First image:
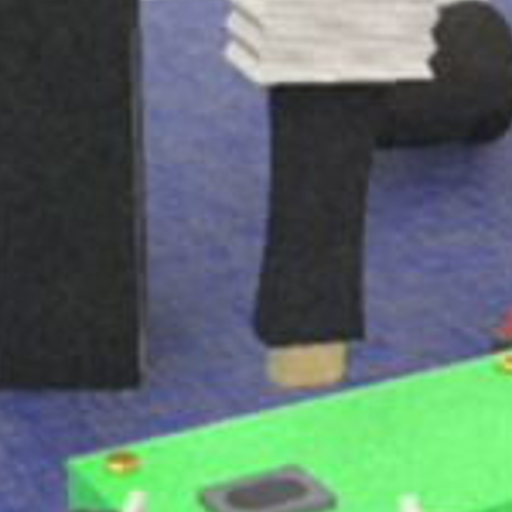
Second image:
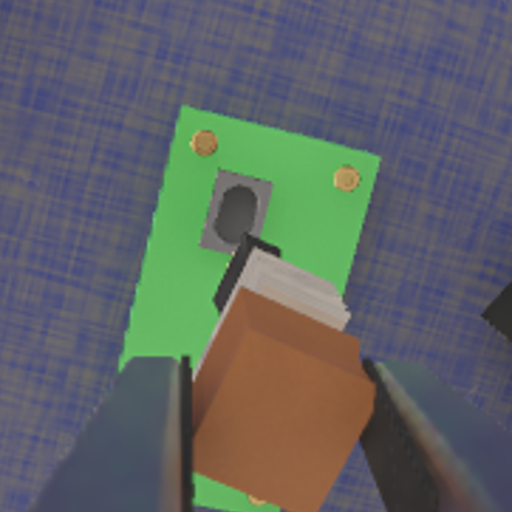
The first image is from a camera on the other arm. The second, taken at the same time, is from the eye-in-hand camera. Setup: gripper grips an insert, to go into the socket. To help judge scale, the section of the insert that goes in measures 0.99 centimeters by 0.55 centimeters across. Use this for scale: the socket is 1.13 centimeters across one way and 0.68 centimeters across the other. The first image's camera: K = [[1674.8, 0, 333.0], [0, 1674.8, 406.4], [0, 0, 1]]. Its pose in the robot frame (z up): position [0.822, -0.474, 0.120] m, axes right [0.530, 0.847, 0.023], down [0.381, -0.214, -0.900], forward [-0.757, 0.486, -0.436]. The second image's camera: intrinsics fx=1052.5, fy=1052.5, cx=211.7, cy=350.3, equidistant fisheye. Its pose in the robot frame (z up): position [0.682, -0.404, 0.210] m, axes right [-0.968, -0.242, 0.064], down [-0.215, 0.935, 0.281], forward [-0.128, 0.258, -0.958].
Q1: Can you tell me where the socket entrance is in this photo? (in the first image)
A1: (266, 491)
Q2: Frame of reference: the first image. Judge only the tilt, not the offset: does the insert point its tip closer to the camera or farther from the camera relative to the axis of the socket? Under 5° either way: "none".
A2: none
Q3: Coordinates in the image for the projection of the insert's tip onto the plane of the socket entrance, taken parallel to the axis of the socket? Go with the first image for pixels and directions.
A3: (302, 474)
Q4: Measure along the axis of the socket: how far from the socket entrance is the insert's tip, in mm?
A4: 14.1 mm
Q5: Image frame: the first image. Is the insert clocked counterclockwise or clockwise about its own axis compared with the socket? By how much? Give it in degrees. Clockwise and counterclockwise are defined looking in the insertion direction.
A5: 11.0° clockwise
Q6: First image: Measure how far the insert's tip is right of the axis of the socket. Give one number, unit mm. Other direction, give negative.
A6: 4.7
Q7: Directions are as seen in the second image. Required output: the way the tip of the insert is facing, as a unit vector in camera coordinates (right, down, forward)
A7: [-0.03, -0.31, 0.95]
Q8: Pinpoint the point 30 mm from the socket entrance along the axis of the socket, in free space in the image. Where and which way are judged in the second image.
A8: (253, 244)
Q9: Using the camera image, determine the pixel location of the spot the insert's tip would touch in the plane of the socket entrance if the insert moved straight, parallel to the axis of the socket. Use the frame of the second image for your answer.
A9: (237, 251)
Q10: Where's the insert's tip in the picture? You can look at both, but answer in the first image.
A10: (304, 376)
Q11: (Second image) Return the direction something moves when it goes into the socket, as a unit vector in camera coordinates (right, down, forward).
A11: [-0.06, -0.28, 0.96]
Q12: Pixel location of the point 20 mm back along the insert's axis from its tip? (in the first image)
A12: (315, 229)
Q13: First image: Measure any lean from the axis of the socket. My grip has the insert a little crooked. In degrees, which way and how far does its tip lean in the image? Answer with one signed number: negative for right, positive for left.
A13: 2.9°
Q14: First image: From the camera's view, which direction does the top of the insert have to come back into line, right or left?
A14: Left
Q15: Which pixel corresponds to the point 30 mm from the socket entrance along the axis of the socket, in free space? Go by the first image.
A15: (268, 274)
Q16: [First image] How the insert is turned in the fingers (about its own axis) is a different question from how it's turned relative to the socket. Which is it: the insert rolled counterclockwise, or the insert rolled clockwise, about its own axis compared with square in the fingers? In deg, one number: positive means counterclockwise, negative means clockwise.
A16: -23.3
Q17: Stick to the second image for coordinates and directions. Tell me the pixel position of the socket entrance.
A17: (236, 215)
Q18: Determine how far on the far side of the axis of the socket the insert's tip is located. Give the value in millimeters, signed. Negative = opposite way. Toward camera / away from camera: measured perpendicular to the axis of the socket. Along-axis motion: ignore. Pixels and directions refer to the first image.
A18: 4.9
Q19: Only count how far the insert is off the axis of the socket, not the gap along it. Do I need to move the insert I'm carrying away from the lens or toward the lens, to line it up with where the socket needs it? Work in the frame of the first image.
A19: I need to move it toward the lens.
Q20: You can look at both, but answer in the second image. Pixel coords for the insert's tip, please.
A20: (244, 266)
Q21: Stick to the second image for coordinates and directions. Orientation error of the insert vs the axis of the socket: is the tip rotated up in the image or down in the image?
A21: up
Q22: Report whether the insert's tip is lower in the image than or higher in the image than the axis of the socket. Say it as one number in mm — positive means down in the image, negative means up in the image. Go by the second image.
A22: 6.8
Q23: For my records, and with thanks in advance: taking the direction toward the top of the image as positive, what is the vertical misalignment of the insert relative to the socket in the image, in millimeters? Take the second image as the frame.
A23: -6.8 mm
